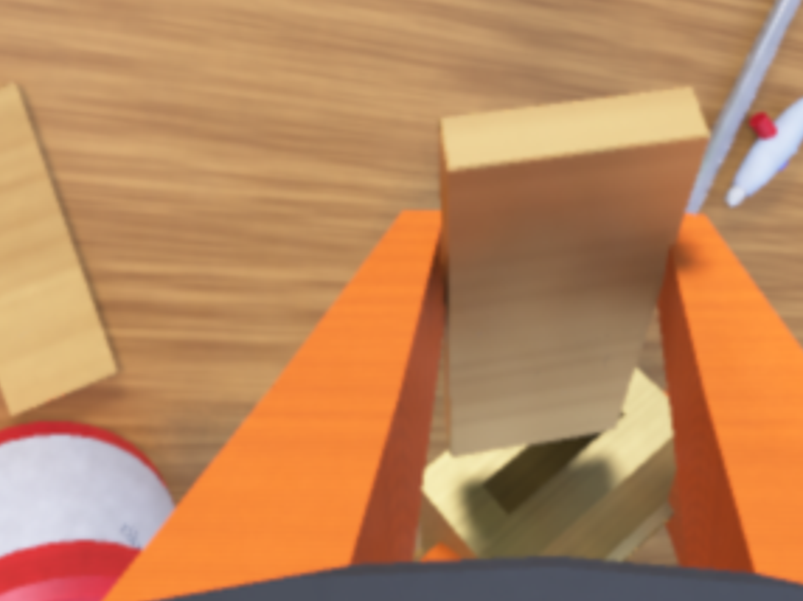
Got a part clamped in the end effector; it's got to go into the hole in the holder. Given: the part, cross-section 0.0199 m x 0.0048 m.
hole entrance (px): (555, 448)
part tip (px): (530, 424)
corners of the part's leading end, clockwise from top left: (444, 418), (606, 391), (615, 429), (450, 459)
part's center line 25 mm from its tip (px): (543, 333)
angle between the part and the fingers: 62.2°
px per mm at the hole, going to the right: 7.8
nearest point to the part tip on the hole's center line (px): (559, 404)
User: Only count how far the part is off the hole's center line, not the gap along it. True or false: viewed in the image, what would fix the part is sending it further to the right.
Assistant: True
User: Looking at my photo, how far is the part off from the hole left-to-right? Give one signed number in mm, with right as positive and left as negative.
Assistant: -3.3 mm
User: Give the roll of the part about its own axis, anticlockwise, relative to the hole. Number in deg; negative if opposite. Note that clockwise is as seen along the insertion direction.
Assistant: -29.9
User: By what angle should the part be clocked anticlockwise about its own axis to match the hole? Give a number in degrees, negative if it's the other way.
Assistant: 29.9
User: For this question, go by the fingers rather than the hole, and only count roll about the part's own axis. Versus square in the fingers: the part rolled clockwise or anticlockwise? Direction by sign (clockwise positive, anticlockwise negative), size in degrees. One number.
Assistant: -12.3
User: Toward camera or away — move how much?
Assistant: 2.9 mm away from the camera.
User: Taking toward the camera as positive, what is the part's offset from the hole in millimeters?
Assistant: 2.9 mm
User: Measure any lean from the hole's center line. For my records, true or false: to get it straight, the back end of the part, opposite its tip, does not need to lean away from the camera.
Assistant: False
